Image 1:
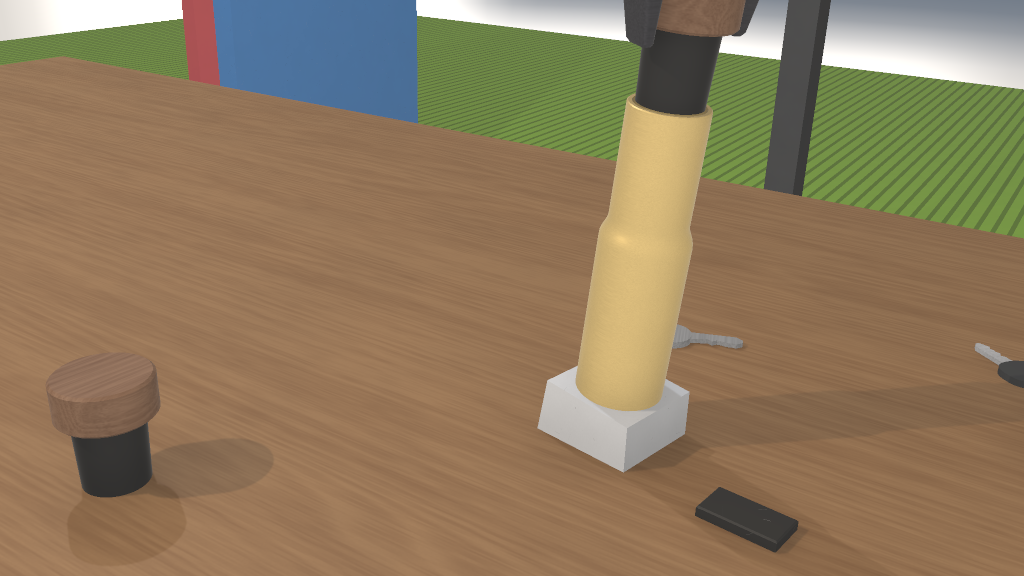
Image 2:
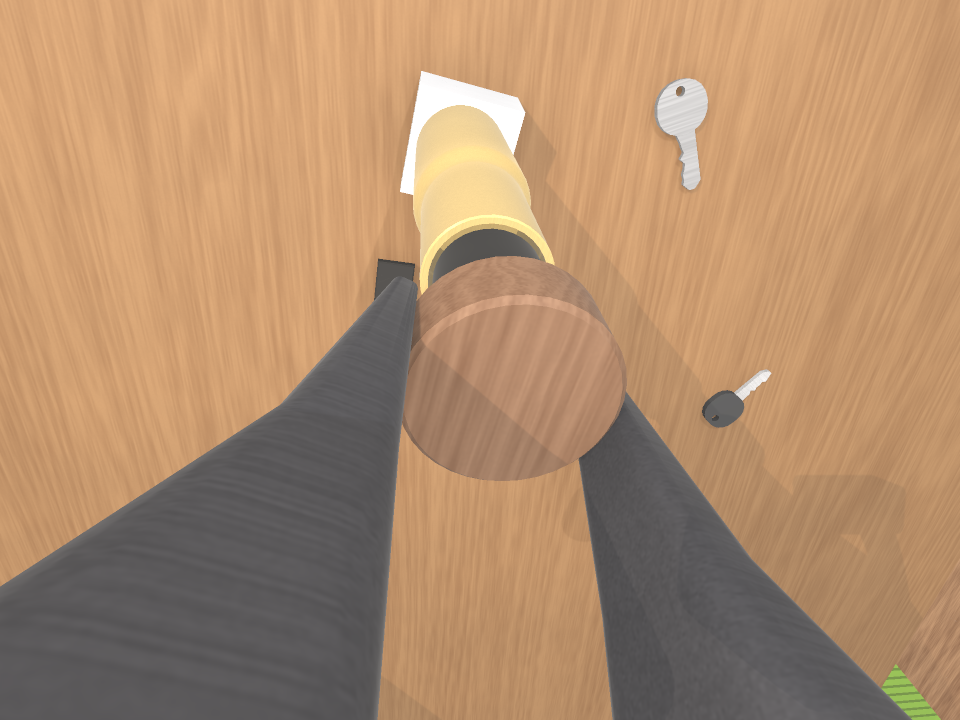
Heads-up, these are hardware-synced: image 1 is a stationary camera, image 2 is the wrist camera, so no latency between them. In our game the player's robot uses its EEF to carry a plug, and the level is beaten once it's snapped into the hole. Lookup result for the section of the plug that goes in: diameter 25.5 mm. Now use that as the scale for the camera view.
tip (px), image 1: [670, 103]
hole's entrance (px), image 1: [670, 104]
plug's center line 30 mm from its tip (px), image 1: [686, 14]
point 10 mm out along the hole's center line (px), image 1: [675, 75]
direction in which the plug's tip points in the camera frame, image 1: [-0.10, 0.89, 0.45]
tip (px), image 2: [488, 282]
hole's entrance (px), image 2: [488, 281]
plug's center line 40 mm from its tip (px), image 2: [511, 392]
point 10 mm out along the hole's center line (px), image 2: [492, 303]
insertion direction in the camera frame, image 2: [-0.08, -0.55, 0.83]
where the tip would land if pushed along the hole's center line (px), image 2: [488, 281]
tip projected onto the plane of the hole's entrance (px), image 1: [670, 104]
